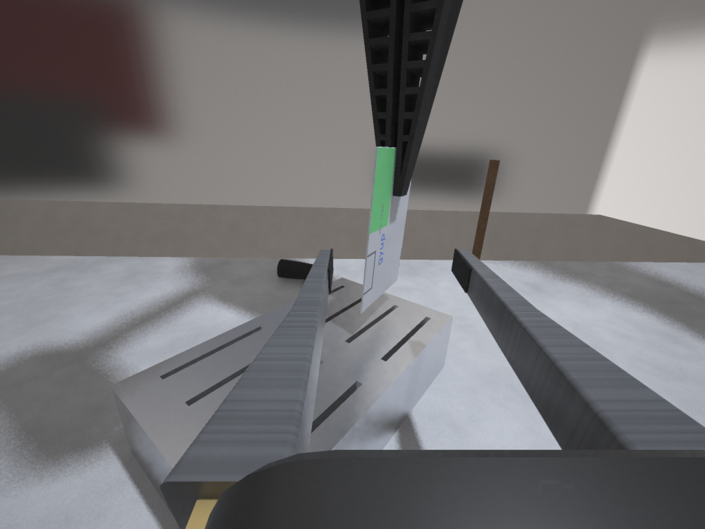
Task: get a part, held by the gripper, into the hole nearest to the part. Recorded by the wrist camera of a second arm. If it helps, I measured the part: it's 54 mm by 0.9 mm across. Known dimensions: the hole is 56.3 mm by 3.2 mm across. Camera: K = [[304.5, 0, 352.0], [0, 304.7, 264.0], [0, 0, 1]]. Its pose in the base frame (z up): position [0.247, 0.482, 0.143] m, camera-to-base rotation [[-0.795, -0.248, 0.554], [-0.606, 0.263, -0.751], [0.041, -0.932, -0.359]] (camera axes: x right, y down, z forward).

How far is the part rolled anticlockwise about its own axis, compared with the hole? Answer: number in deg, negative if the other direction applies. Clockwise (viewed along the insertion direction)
+8
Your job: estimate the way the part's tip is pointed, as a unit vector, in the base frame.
[0.04, 0.01, -1.00]
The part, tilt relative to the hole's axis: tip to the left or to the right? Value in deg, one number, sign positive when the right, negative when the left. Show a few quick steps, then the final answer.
Tip at (380, 294)
50 mm back along its center line: (390, 215)
If it were straight, that would be at (387, 215)
The difference has a component of 3.0 px to the right
At about 1.78 px/mm, that's 3.0 / 1.78 = 1.7 mm
Its back end leans asin(1.7 / 50) = 2° that way, so its tip points to the left
So: -2
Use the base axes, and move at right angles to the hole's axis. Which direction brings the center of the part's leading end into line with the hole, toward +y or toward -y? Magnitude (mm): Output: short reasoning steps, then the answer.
Move to the right ≈ -2.6 mm, along [-0.86, -0.51, 0.00]
Move further from the camera ≈ -5.0 mm, along [0.51, -0.86, 0.00]
y: -2.6 × -0.51 + -5.0 × -0.86 = 5.6 mm
So: 5.6 mm +y
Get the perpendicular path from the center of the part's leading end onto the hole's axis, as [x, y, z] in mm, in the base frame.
[-0.3, 5.6, 0.0]
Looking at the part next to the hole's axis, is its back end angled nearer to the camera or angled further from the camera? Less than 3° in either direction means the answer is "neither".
neither
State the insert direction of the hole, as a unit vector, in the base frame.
[0.00, 0.00, -1.00]
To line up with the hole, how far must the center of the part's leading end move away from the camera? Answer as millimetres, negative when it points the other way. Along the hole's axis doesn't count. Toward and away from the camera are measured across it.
-5.0
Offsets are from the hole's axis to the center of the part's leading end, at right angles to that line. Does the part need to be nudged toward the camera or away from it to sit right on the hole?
Toward it
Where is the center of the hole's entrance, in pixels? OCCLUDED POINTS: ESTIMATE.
(374, 321)
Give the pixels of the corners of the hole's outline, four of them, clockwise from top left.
(344, 341), (394, 304), (398, 306), (349, 343)
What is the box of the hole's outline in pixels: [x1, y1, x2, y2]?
[344, 304, 398, 343]
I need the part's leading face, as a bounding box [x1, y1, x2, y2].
[361, 280, 396, 312]
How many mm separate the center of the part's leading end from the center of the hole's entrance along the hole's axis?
17.0 mm
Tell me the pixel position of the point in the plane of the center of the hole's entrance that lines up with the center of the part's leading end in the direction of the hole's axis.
(378, 318)
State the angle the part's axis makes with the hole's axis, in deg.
2
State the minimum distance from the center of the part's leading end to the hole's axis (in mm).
5.6
